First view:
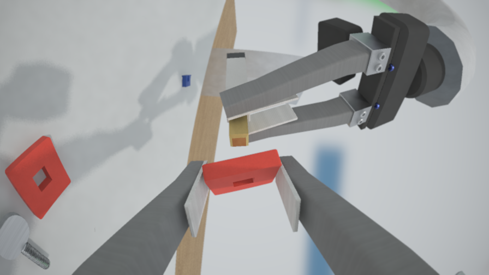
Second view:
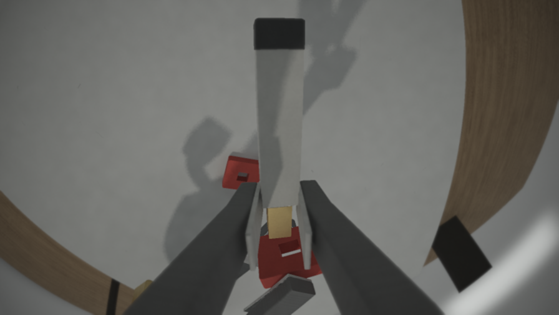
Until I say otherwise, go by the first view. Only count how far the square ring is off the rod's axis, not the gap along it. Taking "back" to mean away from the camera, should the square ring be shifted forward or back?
forward
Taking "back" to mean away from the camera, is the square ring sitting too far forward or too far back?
too far back
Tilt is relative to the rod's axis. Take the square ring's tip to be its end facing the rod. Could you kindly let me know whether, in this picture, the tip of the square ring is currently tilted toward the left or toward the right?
The tip is tilted toward the left.
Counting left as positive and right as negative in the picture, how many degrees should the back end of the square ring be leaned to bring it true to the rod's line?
11°
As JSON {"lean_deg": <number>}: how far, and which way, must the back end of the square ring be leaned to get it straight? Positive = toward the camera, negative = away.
{"lean_deg": 13}
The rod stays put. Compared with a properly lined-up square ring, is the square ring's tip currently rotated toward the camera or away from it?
The tip is rotated 13° toward the camera.
